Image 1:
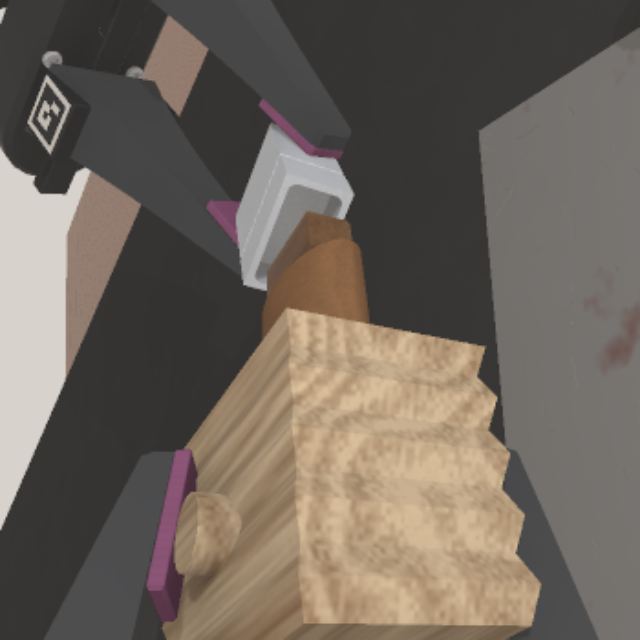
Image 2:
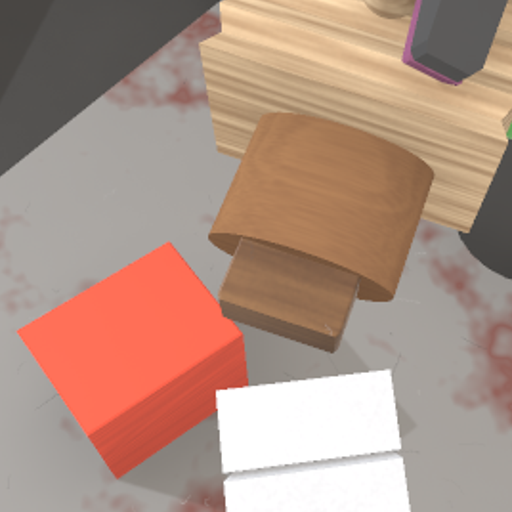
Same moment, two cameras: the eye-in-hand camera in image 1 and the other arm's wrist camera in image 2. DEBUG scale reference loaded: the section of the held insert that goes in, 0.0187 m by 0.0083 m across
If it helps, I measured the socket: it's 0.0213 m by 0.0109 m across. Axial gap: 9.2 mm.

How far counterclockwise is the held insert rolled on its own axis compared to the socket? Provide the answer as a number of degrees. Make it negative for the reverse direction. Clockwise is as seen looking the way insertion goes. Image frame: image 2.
-1

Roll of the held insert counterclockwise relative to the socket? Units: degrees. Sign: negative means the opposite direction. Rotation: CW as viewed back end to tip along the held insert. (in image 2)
-1

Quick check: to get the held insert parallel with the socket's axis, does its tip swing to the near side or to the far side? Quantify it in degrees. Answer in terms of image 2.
Far side, 7°

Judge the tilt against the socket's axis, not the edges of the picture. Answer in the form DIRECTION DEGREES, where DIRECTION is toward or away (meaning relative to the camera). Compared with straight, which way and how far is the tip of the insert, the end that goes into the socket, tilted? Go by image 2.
toward 7

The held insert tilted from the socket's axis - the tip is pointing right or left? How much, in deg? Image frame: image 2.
Left, 26°

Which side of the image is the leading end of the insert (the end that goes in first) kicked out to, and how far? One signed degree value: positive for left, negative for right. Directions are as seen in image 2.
26°

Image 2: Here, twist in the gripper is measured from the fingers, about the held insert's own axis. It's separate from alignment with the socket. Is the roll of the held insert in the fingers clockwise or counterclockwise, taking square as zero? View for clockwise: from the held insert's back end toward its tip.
Clockwise

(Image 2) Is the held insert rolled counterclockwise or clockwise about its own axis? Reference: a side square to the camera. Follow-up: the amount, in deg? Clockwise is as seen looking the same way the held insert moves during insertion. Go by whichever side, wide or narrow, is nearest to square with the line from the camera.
Clockwise, 8°
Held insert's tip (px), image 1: (306, 246)
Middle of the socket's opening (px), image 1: (298, 239)
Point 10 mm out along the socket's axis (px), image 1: (304, 262)
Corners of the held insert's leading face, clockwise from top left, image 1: (307, 210), (348, 220), (306, 278), (267, 270)
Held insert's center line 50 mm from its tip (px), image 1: (326, 525)
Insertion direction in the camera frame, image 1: [-0.22, -0.36, 0.91]
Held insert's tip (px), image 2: (277, 326)
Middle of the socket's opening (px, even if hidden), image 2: (303, 387)
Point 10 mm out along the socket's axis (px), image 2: (295, 320)
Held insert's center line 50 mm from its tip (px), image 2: (379, 63)
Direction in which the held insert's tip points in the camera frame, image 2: [-0.30, 0.87, -0.38]
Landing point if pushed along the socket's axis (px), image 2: (284, 389)
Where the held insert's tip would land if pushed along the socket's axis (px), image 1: (300, 226)

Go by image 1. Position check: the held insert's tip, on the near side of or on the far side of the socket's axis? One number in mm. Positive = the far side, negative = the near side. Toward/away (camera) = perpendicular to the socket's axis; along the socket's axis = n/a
-2.6

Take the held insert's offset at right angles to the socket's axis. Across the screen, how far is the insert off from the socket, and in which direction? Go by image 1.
1.2 mm to the right

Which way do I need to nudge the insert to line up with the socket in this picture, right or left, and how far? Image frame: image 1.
Left, 1.2 mm
